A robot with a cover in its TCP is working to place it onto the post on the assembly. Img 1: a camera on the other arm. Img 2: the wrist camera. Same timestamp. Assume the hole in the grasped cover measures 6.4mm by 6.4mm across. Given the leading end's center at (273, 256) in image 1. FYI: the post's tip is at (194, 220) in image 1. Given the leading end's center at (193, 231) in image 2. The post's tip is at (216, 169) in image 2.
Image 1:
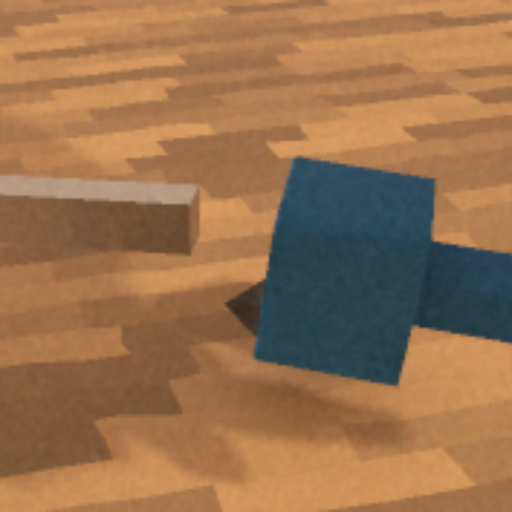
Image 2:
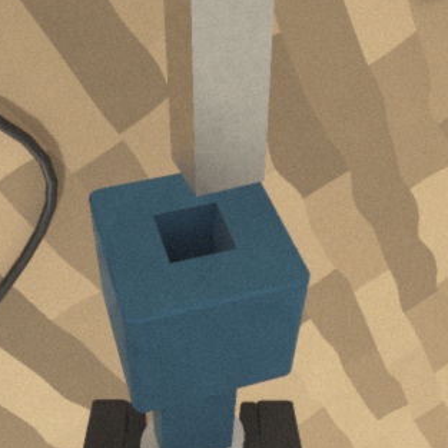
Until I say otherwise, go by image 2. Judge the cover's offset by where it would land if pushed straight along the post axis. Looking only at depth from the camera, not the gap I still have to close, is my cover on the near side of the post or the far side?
It's on the far side.
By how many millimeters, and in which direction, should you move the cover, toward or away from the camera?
2.8 mm toward the camera
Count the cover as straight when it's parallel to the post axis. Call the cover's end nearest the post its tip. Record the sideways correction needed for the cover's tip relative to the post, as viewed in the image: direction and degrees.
Left, 2°
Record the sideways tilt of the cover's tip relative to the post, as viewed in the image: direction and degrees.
Right, 2°
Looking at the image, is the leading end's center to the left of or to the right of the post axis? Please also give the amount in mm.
Left, 2.1 mm
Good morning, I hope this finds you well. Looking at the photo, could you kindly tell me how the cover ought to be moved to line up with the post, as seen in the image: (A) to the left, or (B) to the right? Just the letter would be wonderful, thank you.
B
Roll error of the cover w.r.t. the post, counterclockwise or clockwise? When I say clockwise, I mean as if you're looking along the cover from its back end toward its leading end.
Counterclockwise
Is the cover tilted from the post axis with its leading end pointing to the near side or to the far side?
Near side
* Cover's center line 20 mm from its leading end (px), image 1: (460, 289)
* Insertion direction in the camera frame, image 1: [-0.97, -0.08, 0.25]
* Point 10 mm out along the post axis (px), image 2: (216, 260)
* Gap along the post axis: 8.8 mm
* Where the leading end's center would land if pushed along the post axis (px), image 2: (191, 151)
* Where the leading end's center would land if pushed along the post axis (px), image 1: (193, 251)
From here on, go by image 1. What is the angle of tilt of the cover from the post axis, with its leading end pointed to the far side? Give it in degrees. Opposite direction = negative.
-4
